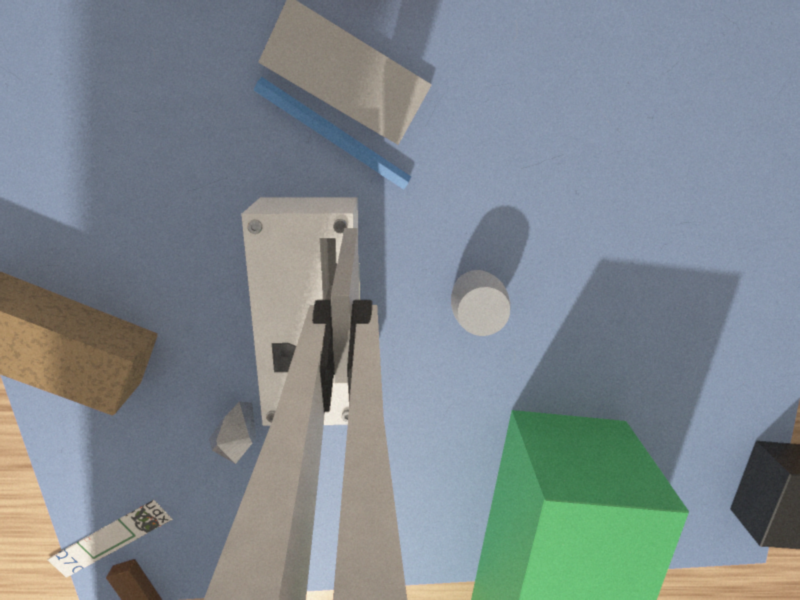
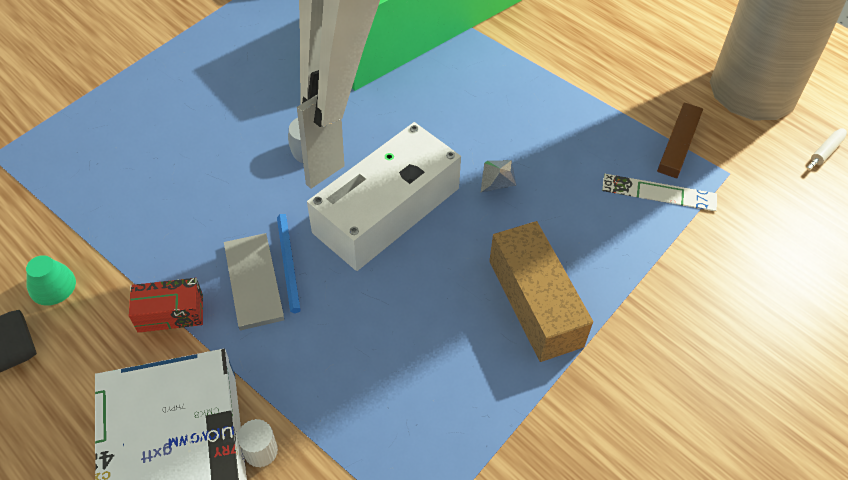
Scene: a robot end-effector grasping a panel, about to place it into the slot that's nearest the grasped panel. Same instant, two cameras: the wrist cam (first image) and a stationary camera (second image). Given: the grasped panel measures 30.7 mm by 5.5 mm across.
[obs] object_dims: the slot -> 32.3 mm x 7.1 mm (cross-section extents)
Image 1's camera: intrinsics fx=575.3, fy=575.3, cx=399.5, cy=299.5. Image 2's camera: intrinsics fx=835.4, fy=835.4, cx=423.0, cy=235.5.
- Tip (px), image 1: (351, 262)
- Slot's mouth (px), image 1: (329, 272)
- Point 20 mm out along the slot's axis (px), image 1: (324, 287)
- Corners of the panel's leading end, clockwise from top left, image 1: (344, 227), (357, 227), (359, 296), (346, 296)
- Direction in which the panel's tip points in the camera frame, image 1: [-0.03, -0.40, 0.92]
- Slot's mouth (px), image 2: (346, 188)
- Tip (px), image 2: (325, 175)
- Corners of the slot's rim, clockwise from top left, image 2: (325, 198), (359, 173), (366, 178), (332, 204)
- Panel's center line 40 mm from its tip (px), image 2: (321, 134)
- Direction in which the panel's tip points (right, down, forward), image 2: [-0.03, 0.62, 0.78]
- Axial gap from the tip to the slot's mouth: 12.2 mm
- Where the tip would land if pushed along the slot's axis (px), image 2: (326, 186)
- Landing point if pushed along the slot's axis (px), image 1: (353, 254)

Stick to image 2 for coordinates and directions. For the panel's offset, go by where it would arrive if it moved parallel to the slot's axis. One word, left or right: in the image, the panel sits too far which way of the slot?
left

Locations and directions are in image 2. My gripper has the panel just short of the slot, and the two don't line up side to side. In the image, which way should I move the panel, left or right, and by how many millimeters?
Right, 13.5 mm

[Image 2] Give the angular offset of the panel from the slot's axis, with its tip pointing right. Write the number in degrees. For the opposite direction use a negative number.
-2

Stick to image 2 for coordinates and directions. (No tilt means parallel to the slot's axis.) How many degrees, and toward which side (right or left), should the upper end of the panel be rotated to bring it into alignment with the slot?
2° to the left

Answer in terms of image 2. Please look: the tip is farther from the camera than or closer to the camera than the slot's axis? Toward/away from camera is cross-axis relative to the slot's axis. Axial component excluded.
Farther

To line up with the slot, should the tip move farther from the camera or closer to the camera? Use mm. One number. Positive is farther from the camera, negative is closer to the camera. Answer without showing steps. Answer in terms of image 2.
-3.9

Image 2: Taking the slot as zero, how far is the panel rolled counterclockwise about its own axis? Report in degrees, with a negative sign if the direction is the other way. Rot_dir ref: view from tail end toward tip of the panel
0

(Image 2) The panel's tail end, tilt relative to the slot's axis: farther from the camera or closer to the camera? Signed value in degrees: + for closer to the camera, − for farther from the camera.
-2

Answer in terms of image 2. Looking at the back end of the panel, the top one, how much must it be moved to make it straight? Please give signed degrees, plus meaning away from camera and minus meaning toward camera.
-2°

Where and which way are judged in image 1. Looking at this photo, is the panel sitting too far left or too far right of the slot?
It's sitting too far right.

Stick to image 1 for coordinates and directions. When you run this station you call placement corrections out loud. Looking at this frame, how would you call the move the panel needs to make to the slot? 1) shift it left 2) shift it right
1
